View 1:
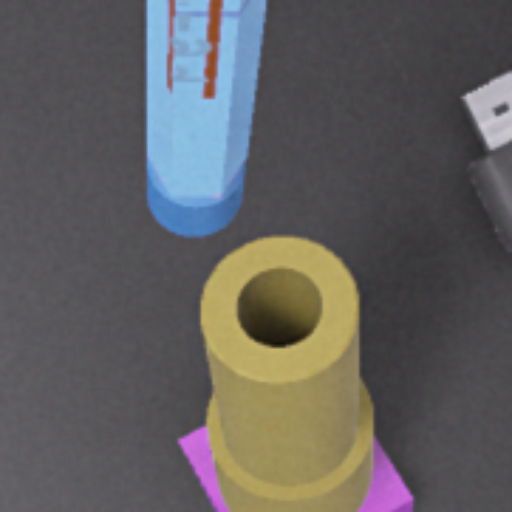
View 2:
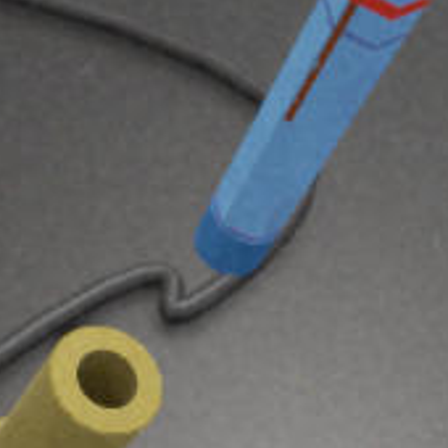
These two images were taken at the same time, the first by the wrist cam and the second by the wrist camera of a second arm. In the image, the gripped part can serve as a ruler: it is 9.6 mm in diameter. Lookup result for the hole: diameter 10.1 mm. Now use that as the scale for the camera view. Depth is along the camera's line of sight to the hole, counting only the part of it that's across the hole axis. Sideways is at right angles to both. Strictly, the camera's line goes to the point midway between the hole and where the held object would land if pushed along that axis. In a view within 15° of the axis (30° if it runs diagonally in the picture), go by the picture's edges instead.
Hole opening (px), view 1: (279, 307)
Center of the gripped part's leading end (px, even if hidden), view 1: (194, 195)
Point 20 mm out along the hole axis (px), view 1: (272, 232)
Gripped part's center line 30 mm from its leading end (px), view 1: (203, 57)
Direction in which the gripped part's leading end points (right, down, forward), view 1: [0.04, 0.19, 0.98]
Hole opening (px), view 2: (107, 378)
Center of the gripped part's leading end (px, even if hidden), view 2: (226, 248)
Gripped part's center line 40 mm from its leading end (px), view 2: (343, 49)
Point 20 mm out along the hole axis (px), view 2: (157, 317)
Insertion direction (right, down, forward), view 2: [-0.34, 0.49, 0.80]
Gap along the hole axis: 31.7 mm
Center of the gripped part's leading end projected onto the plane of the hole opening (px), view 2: (139, 353)
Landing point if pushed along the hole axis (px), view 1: (215, 319)
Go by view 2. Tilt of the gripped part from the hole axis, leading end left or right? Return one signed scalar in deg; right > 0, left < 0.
6
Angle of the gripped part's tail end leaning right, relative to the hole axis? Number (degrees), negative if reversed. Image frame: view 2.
-6
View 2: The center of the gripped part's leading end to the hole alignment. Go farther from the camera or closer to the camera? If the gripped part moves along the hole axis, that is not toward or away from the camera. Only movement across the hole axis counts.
Closer
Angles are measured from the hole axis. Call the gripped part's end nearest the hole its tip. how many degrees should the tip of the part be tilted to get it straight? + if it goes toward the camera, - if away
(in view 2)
+4°
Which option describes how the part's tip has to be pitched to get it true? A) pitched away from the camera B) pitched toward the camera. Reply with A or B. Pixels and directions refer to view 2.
B
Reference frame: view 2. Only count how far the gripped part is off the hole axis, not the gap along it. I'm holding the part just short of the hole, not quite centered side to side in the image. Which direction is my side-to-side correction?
Leftward.
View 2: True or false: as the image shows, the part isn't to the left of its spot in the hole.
True
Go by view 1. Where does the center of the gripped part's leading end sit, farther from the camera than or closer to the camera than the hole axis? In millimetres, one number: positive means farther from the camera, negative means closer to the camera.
-0.3
